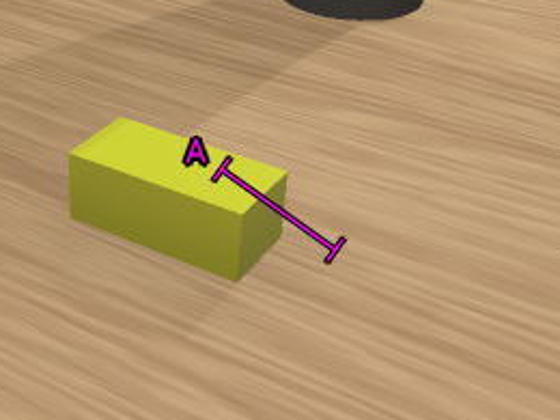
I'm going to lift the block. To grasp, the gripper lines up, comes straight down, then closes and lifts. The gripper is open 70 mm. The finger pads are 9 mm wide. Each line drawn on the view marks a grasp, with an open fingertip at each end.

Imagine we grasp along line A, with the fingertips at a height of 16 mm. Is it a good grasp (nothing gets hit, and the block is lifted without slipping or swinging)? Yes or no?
No
